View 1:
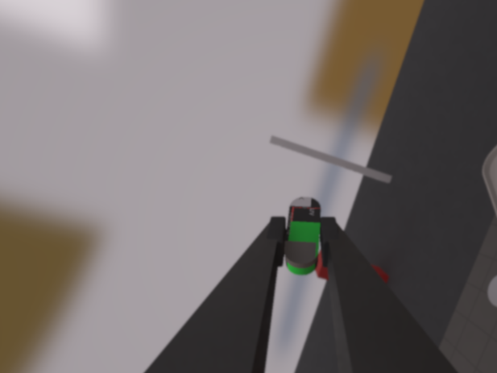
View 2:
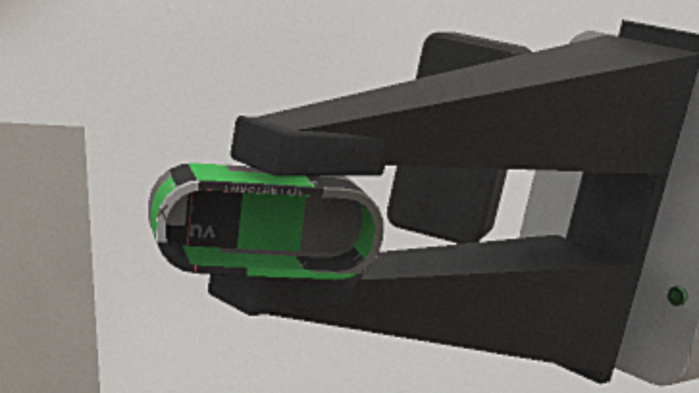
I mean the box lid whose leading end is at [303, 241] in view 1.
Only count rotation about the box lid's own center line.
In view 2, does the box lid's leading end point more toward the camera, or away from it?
Toward

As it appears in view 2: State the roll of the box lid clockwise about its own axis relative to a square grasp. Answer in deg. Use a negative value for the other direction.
-4
